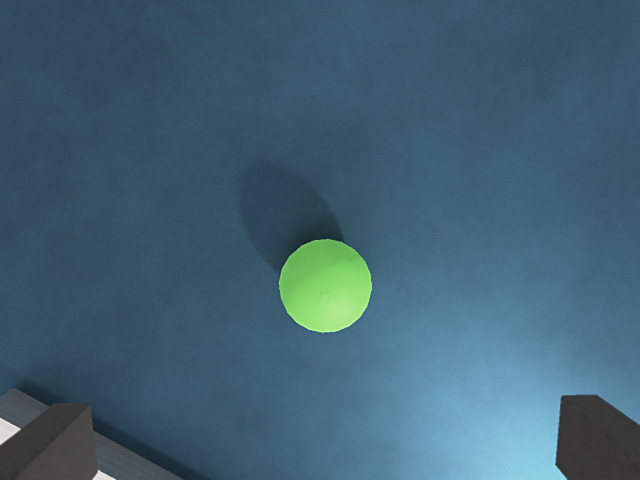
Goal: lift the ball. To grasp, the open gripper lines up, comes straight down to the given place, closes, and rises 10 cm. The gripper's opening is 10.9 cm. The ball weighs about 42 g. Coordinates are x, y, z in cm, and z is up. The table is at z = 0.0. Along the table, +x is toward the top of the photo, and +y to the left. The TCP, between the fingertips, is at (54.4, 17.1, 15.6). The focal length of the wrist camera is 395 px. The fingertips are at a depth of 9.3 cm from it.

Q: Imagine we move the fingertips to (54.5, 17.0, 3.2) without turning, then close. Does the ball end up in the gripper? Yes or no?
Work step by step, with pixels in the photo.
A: Open fingertips: (225, 288) and (424, 284)
Their height above the table: 3.2 cm
Way in: clear.
The fingers overlap it by 2.0 cm from their tips.
Width at the pads: 4.9 cm
Once gripped, the pads press on it about 10° from head-on.
Weight: about 42 g
Center of mass: (325, 285), 0.1 cm horizontally from the middle of where it's gripped
The pads can hold that.
Answer: Yes

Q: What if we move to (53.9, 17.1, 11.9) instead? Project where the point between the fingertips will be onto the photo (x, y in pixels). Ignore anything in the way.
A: (324, 376)

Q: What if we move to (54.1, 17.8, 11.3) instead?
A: (303, 360)

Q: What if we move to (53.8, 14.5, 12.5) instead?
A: (406, 388)

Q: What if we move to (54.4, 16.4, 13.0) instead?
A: (345, 378)

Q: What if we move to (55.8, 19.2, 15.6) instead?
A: (235, 379)

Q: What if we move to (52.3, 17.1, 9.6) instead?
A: (323, 386)

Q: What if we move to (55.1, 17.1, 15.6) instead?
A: (325, 409)
